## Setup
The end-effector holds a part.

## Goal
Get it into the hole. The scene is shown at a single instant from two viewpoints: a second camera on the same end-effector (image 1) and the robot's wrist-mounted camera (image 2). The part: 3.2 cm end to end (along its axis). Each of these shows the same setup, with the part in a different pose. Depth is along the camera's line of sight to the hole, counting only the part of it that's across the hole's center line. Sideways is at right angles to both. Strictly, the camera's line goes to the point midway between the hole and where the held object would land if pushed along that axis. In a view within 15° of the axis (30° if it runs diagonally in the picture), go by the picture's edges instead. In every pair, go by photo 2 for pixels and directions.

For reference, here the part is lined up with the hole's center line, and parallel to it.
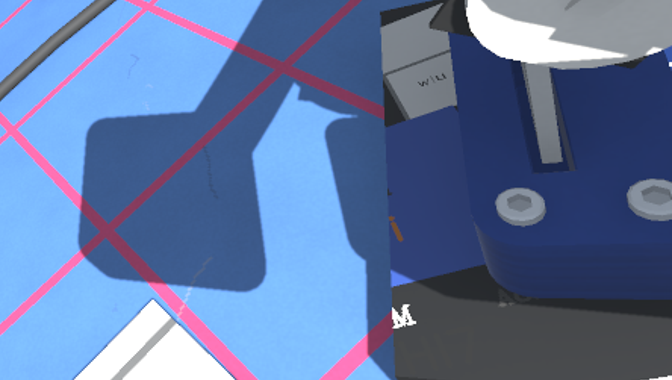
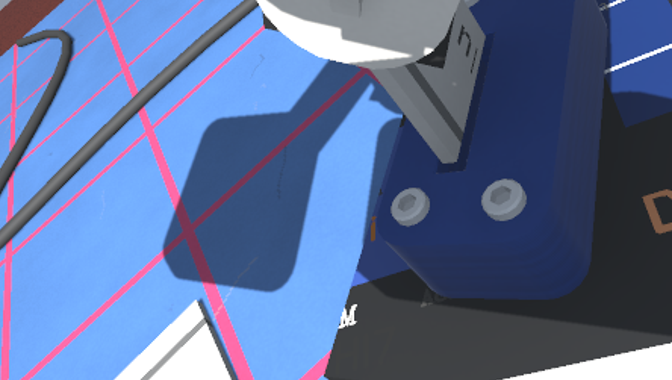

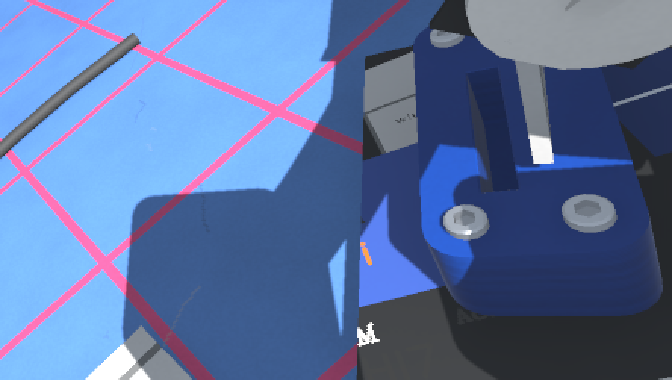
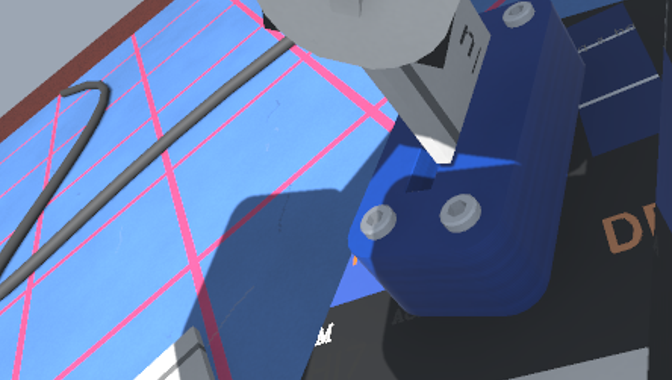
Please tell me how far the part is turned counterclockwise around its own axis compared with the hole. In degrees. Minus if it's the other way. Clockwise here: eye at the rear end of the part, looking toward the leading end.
-4
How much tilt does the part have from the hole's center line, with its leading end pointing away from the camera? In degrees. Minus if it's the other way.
7
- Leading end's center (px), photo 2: (466, 96)
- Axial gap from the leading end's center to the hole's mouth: 3.9 mm

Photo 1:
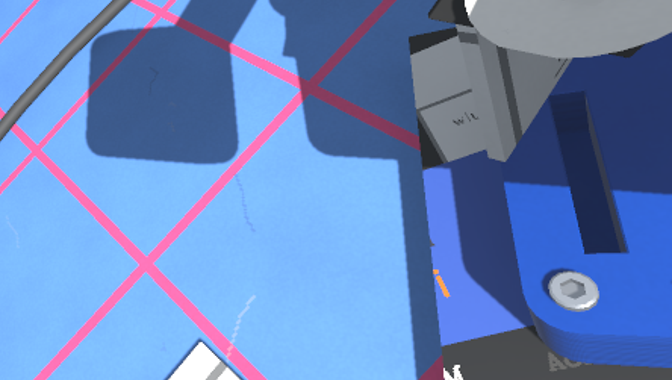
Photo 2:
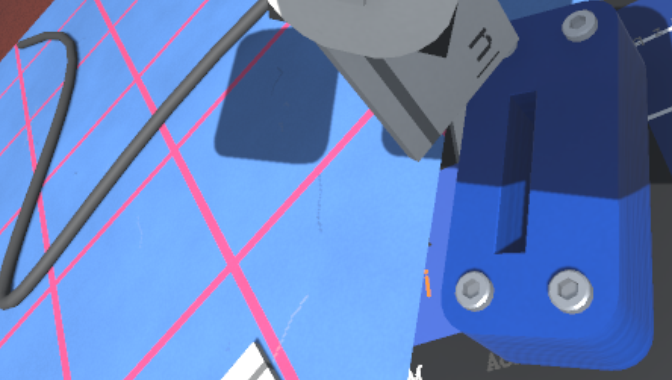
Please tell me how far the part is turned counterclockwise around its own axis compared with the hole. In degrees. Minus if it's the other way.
-30
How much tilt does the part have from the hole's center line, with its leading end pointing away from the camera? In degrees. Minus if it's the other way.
-5
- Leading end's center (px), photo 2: (465, 98)
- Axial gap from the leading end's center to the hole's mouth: 10.3 mm

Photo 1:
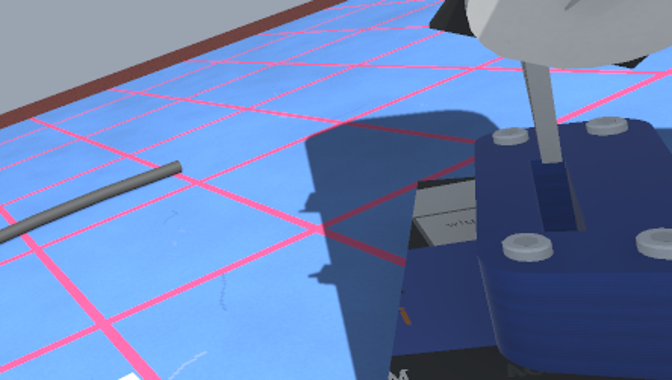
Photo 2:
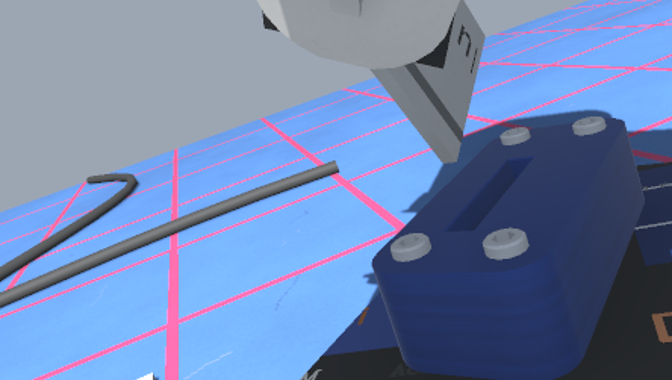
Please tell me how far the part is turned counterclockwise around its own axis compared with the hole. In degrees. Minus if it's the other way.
0
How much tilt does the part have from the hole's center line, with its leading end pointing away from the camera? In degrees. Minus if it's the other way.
30
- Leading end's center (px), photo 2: (466, 96)
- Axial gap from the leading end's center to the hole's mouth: 14.7 mm

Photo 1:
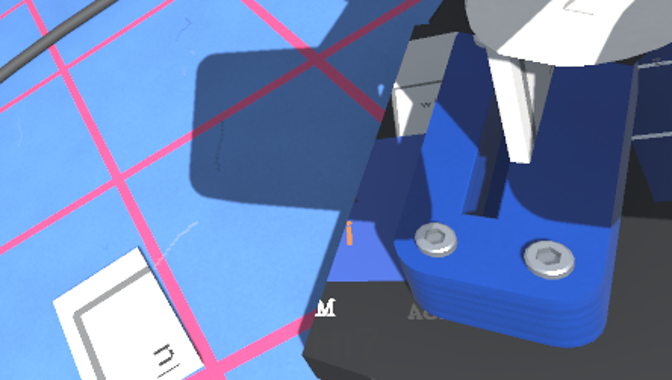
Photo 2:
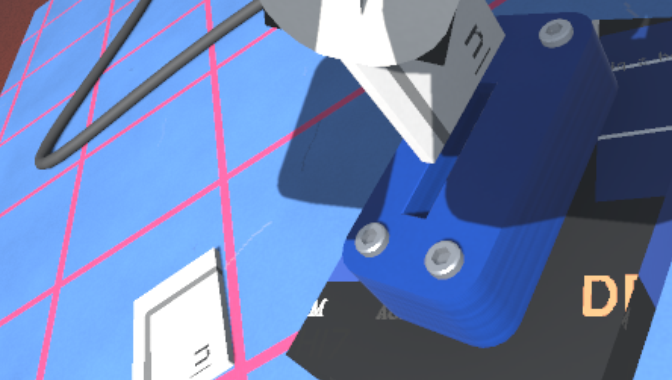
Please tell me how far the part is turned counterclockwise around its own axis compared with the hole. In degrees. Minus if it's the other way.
-2
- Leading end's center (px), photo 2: (466, 96)
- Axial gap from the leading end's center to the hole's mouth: 8.1 mm
